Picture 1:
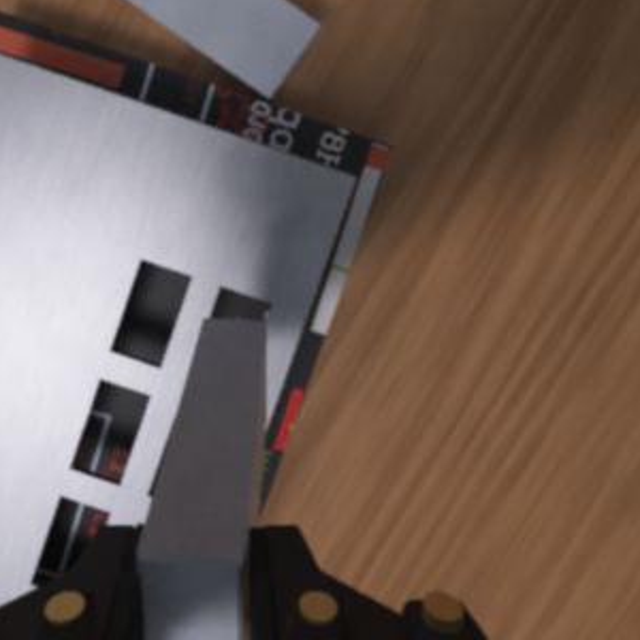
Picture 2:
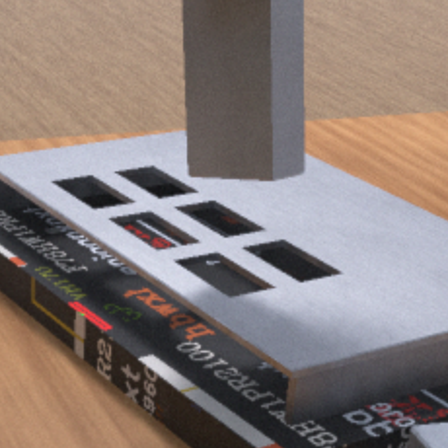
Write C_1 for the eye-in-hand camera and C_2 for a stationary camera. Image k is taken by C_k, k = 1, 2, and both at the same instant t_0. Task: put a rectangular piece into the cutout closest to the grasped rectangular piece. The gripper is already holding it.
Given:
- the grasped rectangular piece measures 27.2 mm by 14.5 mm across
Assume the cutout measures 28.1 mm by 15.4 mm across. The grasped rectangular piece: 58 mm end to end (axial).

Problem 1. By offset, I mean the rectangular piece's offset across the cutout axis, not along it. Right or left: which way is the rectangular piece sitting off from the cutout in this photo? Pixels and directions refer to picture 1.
right

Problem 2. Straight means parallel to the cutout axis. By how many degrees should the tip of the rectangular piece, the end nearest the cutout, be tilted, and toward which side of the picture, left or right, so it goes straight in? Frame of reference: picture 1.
5° to the left

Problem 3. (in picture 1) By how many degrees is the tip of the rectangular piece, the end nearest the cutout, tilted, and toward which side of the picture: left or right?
5° to the right

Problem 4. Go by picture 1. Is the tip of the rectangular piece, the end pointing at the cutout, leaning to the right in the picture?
Yes

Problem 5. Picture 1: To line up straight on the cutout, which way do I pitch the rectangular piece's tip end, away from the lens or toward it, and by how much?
Away from the lens, 12°

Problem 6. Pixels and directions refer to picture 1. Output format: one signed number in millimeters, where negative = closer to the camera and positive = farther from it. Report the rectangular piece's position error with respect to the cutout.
-5.6

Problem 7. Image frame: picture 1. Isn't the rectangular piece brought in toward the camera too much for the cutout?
Yes

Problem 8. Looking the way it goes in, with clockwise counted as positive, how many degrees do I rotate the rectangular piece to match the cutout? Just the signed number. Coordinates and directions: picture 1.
+18

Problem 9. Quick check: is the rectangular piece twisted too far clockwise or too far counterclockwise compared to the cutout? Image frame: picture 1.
counterclockwise
